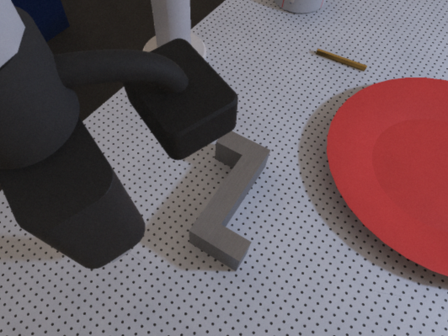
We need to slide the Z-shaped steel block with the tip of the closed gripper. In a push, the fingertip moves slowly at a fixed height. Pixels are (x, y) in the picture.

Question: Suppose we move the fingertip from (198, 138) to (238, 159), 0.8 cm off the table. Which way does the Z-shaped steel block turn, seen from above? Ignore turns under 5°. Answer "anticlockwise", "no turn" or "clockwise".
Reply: clockwise

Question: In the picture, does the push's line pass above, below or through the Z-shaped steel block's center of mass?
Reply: Above it
